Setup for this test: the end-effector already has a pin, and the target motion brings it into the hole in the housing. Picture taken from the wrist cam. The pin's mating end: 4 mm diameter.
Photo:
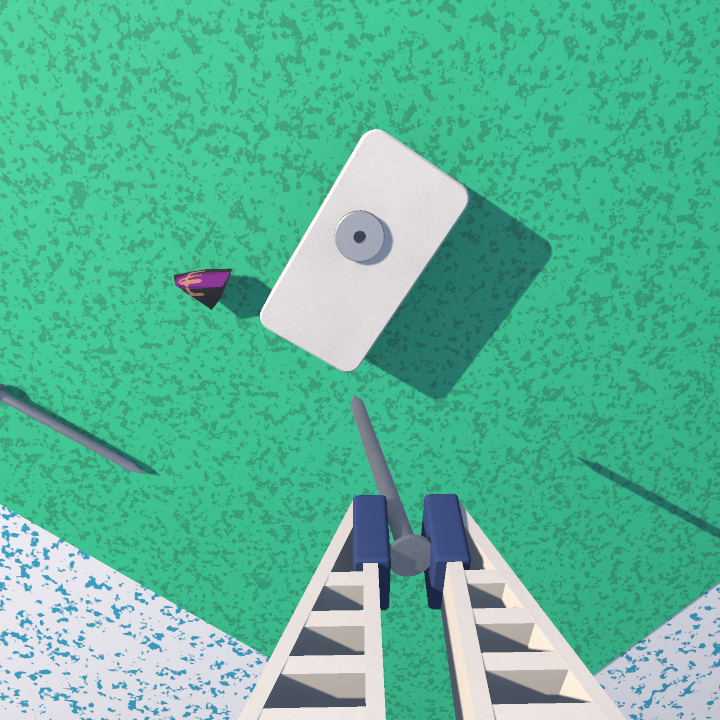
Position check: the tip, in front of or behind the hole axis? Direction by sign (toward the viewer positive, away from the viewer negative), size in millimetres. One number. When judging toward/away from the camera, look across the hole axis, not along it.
-41
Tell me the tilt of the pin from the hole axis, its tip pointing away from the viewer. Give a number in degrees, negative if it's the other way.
0
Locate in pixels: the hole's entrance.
(359, 237)
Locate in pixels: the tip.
(354, 396)
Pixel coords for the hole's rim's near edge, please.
(359, 230)
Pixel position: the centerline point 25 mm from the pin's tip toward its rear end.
(368, 436)
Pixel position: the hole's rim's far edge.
(359, 243)
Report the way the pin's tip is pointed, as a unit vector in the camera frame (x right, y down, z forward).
[-0.16, -0.36, 0.92]
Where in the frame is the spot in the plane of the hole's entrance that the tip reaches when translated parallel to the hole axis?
(353, 348)
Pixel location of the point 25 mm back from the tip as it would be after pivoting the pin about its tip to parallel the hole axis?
(354, 437)
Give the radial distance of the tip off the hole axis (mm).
41 mm
